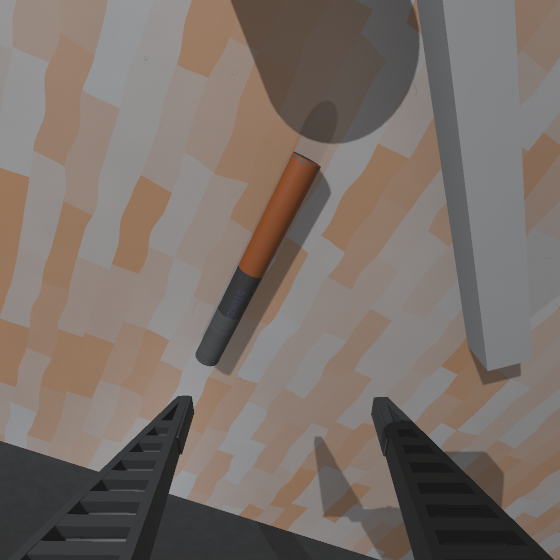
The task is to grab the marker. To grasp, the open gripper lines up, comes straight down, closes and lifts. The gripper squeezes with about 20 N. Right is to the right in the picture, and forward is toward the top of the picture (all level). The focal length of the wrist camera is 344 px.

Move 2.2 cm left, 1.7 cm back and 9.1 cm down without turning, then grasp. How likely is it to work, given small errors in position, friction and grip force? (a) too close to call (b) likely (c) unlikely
b
